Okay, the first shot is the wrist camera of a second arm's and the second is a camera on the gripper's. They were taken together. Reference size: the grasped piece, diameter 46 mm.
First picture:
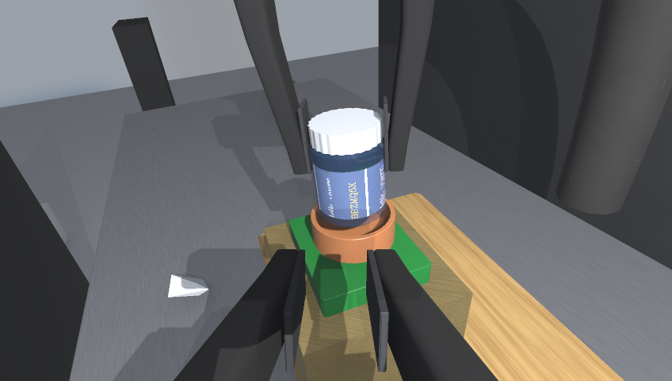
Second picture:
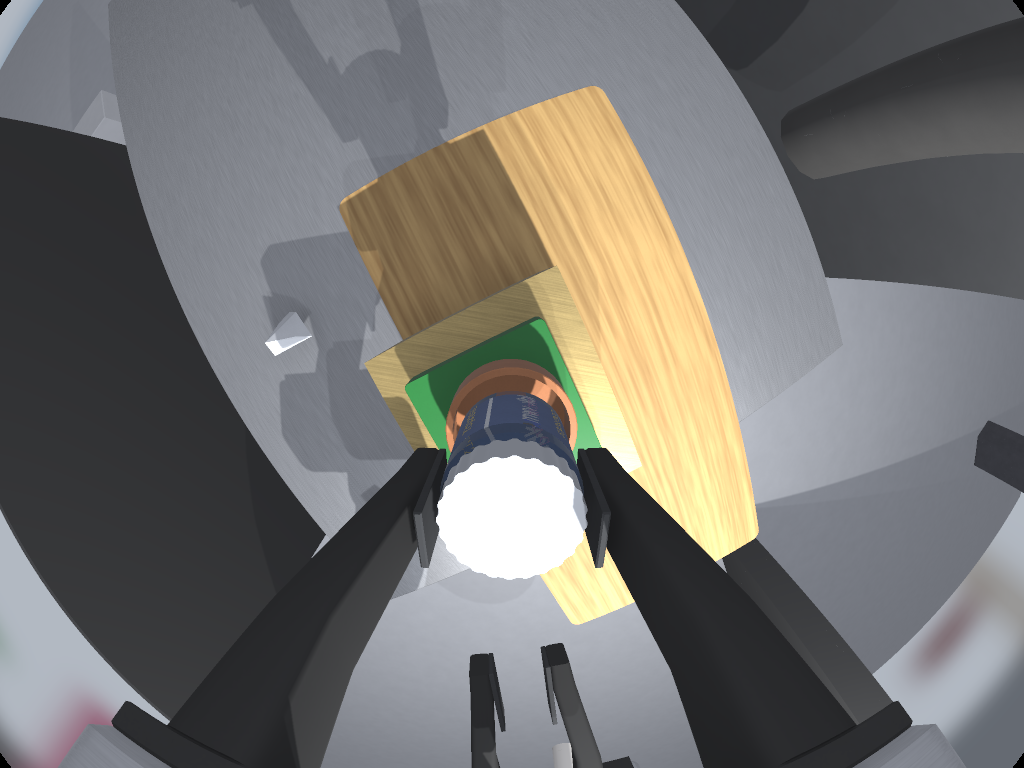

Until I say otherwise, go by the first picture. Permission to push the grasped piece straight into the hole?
Yes. It's lined up and straight, so push it straight in.
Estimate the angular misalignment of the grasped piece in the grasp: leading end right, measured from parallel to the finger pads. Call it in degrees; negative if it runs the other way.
0.0
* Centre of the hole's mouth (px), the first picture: [352, 212]
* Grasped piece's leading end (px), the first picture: [352, 208]
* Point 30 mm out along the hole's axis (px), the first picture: [350, 174]
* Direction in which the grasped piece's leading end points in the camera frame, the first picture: [0.09, 0.84, 0.53]
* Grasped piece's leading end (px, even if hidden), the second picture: [511, 440]
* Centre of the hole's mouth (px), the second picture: [511, 432]
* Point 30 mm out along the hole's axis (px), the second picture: [514, 462]
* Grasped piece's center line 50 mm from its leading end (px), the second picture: [511, 500]
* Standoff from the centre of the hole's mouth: 5 mm
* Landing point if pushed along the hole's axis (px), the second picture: [511, 436]
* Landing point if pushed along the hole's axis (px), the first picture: [352, 213]
